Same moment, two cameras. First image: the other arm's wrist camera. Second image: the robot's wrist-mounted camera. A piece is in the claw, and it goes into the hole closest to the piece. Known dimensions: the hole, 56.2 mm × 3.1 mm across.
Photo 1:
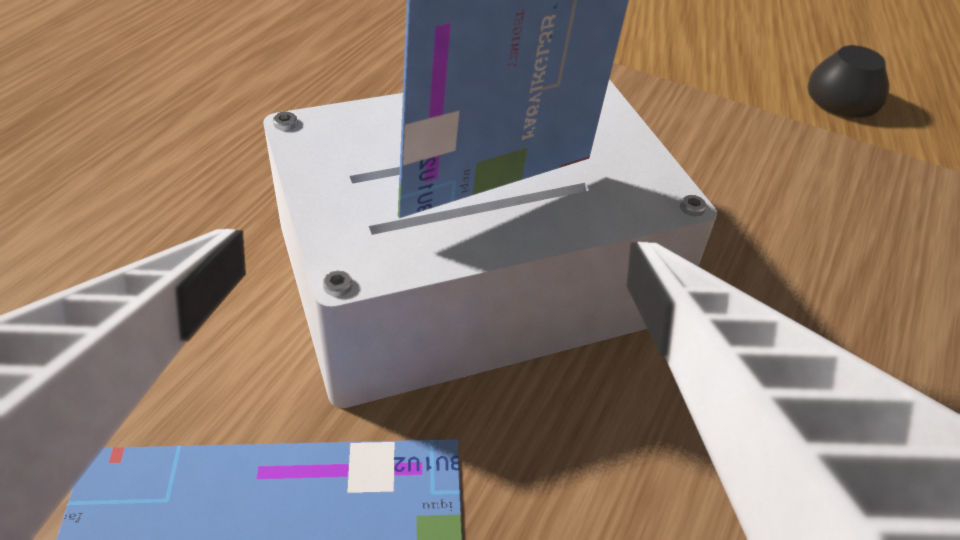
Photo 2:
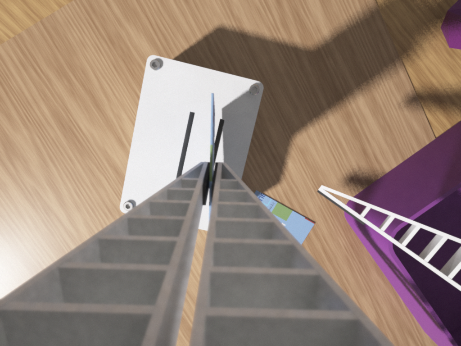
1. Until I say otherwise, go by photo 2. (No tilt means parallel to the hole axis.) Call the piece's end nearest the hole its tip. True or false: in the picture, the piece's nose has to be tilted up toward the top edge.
True

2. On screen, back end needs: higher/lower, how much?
Lower, 3°

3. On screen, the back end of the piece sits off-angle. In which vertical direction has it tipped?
Up

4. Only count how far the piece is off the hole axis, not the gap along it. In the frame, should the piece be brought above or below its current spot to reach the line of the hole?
Below

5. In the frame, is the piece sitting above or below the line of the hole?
Above

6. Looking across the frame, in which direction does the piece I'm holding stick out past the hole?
To the right.

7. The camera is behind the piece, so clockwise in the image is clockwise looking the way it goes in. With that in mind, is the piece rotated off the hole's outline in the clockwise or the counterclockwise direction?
It's rotated off in the counterclockwise direction.

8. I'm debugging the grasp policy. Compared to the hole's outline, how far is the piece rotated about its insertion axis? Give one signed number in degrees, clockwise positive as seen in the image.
-12°

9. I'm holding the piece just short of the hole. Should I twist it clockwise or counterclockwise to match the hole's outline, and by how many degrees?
Clockwise, 12 degrees.
